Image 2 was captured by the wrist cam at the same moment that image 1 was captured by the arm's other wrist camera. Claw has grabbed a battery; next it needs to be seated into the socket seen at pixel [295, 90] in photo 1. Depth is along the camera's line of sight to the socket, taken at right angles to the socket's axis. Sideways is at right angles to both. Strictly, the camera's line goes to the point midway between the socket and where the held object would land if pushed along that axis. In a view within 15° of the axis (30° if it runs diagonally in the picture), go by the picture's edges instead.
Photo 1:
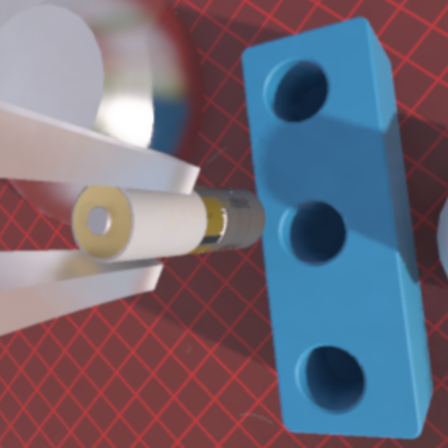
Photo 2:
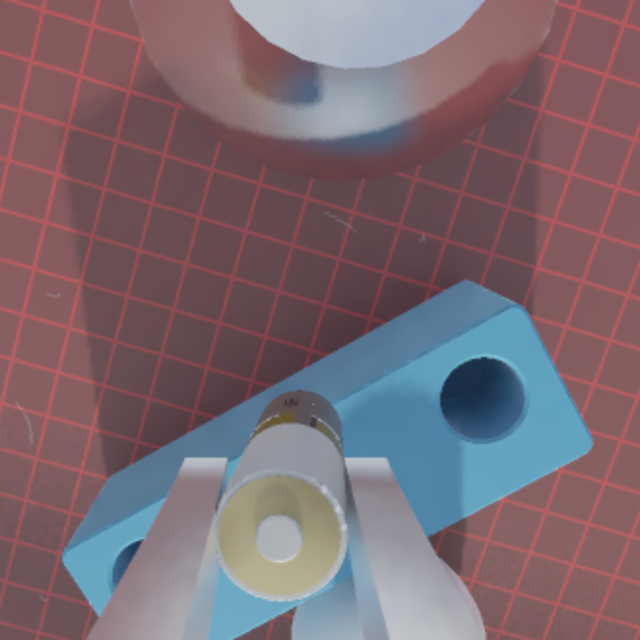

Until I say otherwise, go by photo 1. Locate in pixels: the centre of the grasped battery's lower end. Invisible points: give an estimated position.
(238, 218)
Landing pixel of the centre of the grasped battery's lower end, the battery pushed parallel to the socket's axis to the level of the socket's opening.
(254, 219)
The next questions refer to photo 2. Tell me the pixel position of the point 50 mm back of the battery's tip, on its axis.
(286, 501)
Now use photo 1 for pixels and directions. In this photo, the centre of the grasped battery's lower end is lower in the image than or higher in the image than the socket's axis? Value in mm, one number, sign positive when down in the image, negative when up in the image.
43
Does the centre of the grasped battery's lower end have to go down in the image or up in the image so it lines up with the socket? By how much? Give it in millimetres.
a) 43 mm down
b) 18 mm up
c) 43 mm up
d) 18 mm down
c
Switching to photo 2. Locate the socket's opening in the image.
(483, 399)
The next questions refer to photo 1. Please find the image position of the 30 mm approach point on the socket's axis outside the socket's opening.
(265, 68)
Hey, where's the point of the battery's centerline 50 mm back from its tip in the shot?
(142, 220)
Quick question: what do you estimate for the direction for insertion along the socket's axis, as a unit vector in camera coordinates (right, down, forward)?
[0.49, 0.02, 0.87]
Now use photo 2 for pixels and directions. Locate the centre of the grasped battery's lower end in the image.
(300, 431)
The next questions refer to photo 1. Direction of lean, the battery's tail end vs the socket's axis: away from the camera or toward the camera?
Away
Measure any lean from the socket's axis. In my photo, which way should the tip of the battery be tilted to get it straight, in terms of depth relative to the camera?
Away from the camera
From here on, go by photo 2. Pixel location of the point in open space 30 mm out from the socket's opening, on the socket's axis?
(521, 440)
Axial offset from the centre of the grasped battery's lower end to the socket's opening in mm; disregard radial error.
14 mm
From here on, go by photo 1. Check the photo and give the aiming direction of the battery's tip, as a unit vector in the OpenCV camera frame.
[0.58, -0.01, 0.82]
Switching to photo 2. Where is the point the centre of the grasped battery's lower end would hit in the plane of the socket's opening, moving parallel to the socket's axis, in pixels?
(299, 413)
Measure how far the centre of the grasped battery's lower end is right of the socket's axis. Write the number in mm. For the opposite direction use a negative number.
-40
